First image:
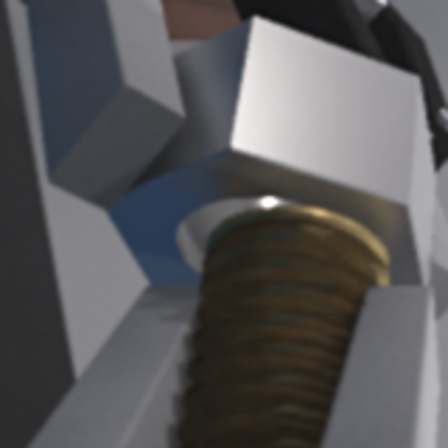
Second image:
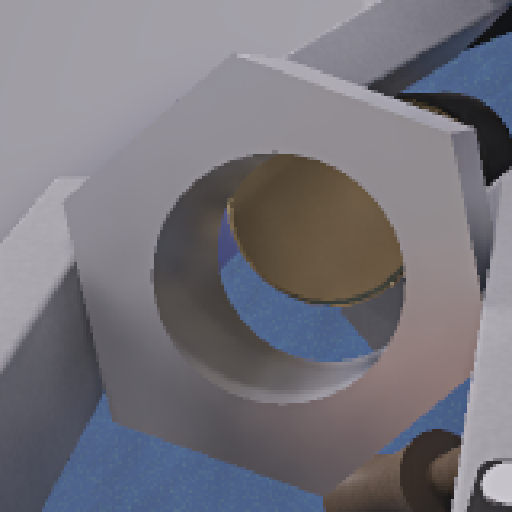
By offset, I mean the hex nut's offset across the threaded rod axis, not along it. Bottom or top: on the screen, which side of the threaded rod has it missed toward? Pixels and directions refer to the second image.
bottom
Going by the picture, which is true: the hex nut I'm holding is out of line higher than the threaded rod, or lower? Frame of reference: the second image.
lower
